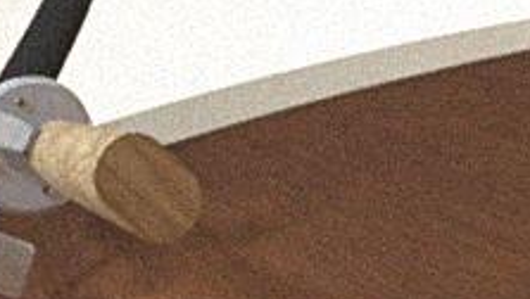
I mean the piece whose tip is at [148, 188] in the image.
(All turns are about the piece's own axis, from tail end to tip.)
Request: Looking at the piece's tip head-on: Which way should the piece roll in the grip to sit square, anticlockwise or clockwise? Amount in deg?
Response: Anticlockwise, 15°
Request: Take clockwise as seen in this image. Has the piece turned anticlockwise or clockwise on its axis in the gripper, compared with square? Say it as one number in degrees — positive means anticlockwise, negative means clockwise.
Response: -15
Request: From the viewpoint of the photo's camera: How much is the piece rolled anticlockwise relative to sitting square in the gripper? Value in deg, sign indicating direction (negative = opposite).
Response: -15
